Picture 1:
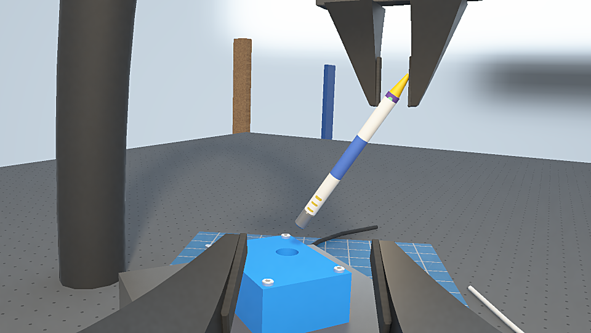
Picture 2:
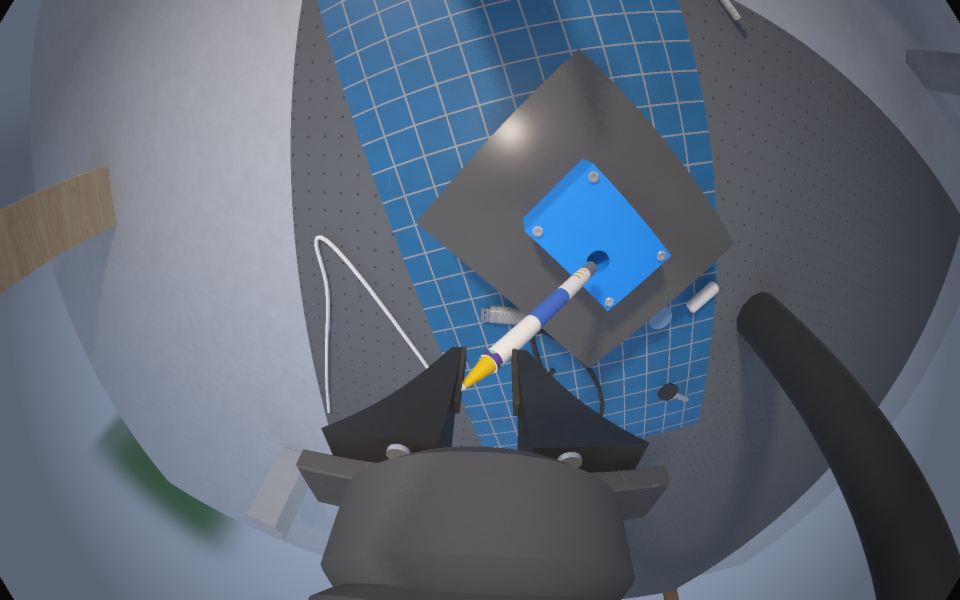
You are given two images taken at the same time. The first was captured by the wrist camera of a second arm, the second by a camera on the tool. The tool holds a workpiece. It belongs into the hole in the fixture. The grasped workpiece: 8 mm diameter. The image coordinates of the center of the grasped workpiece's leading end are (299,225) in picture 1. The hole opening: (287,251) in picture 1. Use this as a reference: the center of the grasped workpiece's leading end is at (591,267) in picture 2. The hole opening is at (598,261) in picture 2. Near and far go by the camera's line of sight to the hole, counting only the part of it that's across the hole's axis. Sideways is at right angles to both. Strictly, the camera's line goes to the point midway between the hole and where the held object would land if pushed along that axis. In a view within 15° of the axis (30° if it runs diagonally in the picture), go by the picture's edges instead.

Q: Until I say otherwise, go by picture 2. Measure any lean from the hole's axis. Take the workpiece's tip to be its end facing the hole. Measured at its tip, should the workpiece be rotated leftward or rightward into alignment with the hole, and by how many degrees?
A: Leftward, 27°
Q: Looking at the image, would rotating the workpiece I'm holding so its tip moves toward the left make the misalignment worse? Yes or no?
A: No
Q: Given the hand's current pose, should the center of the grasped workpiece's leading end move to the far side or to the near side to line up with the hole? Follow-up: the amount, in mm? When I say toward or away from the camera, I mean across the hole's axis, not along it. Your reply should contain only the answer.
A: far side, 8.8 mm
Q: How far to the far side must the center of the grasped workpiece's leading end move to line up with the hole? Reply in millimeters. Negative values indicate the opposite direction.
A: +8.8
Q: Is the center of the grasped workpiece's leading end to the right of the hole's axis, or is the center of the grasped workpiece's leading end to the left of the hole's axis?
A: left
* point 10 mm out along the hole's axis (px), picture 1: (287,237)
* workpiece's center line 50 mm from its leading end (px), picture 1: (344,163)
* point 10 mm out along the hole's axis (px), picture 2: (601,267)
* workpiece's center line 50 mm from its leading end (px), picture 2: (553,304)
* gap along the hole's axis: 20.4 mm
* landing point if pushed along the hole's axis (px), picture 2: (584,254)
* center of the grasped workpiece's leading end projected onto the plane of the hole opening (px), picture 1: (298,256)
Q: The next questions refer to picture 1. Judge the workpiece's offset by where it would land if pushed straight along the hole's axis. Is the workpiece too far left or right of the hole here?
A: right
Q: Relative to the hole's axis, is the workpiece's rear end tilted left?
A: no
